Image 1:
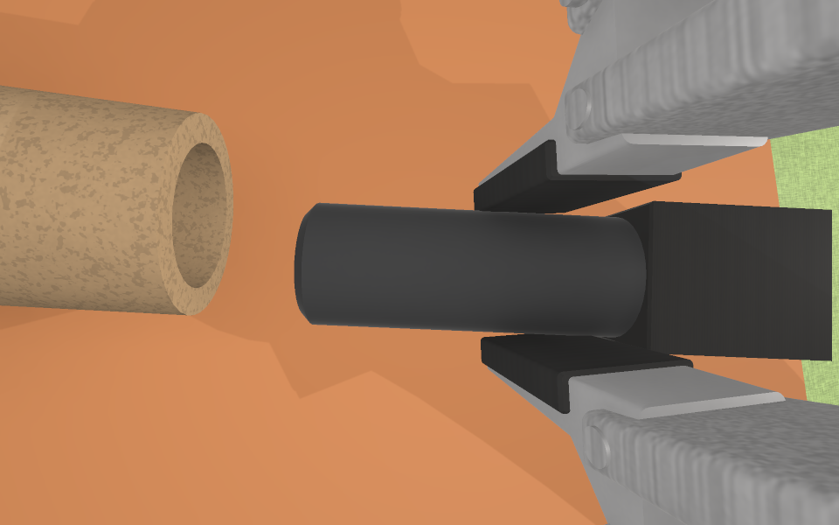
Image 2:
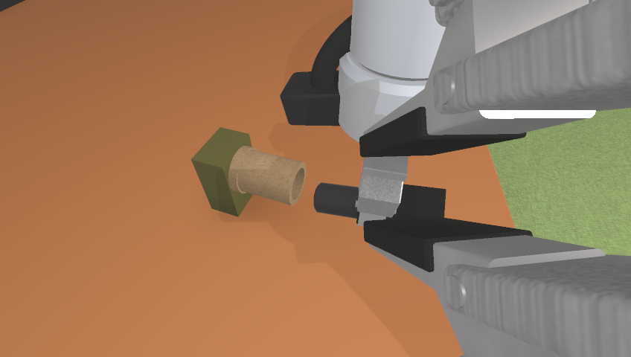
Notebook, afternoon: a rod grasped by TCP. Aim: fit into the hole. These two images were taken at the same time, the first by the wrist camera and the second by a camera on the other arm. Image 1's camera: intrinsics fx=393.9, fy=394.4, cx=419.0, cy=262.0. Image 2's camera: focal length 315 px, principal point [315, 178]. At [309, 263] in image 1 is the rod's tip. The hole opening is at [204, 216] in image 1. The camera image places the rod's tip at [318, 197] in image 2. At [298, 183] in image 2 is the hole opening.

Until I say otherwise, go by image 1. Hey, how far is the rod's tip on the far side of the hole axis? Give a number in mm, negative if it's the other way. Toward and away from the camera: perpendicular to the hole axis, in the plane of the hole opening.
0.4
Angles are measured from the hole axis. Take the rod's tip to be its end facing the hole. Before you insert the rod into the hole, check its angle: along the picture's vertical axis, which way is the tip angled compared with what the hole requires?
Down
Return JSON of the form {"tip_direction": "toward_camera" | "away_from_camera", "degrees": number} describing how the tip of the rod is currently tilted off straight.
{"tip_direction": "away_from_camera", "degrees": 9}
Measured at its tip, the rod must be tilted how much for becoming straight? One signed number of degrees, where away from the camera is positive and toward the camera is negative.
-9°
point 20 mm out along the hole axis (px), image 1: [301, 225]
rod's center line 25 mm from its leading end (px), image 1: [421, 268]
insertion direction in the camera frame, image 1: [-0.98, -0.08, -0.18]
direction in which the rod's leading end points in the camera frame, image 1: [-1.00, -0.05, -0.02]
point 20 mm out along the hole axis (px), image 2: [318, 189]
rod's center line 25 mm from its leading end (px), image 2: [345, 201]
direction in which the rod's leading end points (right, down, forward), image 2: [-0.94, -0.12, 0.33]
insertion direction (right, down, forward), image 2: [-0.94, -0.24, 0.24]
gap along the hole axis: 22.2 mm
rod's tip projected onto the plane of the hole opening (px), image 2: [295, 190]
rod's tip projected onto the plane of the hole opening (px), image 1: [201, 254]
